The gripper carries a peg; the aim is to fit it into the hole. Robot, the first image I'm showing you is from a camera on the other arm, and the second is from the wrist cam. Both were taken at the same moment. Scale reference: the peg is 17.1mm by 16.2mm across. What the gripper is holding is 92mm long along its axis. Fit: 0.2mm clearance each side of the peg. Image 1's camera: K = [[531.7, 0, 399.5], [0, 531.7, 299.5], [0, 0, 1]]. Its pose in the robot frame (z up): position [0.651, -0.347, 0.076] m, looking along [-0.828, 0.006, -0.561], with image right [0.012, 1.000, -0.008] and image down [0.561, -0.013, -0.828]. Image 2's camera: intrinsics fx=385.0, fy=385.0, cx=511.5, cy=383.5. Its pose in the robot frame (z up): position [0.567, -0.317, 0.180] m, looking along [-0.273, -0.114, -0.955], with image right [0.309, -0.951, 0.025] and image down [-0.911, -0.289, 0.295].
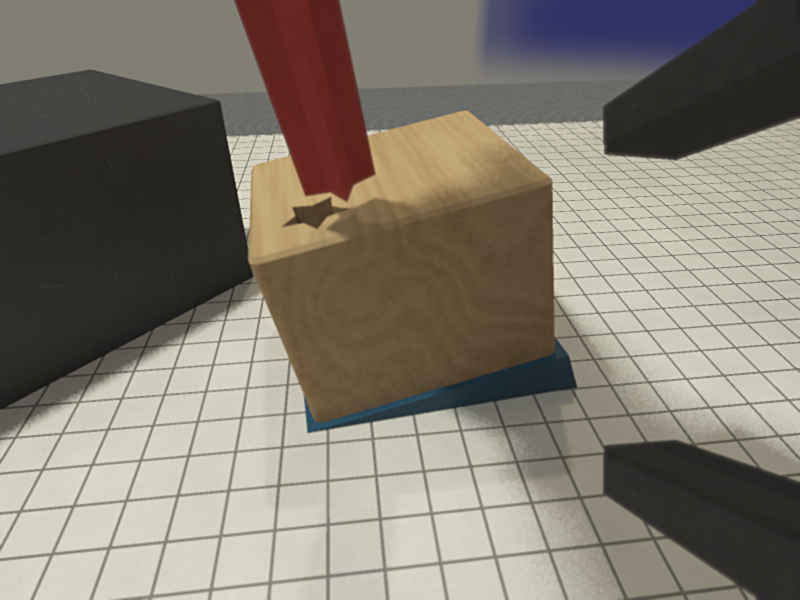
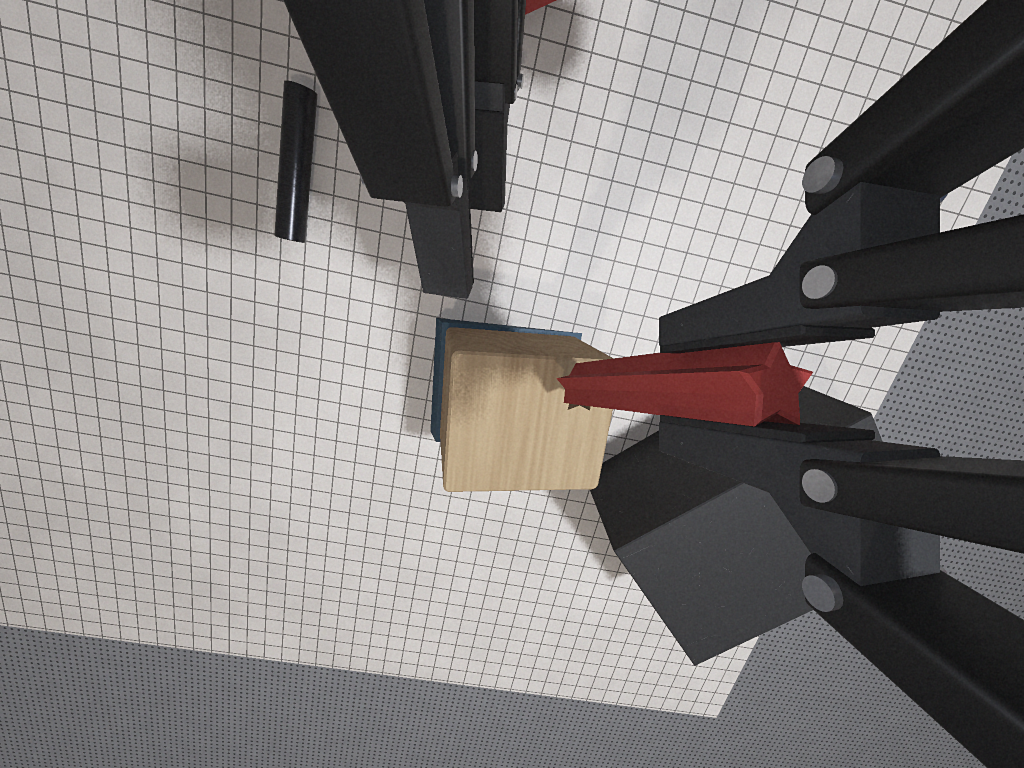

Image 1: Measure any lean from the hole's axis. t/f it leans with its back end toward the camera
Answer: true
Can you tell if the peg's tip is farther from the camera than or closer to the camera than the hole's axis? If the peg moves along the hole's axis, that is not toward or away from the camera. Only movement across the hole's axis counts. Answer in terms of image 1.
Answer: closer
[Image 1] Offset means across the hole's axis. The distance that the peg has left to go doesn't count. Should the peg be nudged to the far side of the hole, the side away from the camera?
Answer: Yes
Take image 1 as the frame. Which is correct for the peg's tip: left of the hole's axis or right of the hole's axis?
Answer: right
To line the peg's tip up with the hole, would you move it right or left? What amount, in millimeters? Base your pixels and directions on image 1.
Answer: left, 8.0 mm
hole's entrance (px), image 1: (314, 213)
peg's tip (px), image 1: (338, 180)
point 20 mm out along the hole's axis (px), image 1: (290, 137)
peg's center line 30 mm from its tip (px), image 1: (304, 59)
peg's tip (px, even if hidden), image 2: (574, 385)
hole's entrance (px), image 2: (581, 394)
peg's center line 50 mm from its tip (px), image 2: (645, 385)
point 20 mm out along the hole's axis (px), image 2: (600, 411)
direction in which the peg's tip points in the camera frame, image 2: [-0.24, 0.00, 0.97]
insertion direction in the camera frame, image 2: [-0.20, -0.31, 0.93]
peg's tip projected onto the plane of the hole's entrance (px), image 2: (567, 378)
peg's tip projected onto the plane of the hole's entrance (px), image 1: (348, 217)
